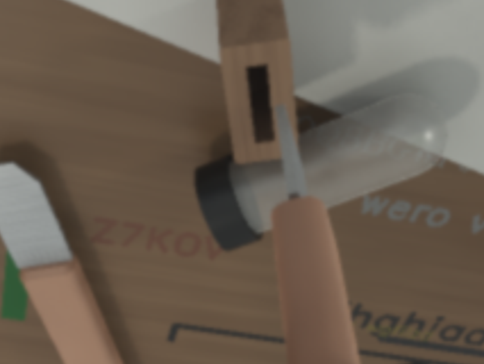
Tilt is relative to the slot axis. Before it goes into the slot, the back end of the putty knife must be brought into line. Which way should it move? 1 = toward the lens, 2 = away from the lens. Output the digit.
2
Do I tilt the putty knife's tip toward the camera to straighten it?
Yes.
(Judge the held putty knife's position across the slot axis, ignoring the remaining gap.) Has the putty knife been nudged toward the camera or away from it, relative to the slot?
Away from it
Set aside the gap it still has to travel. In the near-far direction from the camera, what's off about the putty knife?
It's too far from the camera.
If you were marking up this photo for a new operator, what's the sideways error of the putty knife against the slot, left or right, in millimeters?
Right, 5.4 mm
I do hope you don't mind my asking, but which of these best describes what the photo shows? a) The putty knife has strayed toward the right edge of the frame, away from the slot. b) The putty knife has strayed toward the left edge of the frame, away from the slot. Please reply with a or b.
a
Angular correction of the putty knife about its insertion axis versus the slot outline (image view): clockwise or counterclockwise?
clockwise
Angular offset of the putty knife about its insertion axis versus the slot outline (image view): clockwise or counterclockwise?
counterclockwise
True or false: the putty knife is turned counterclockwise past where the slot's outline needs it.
True
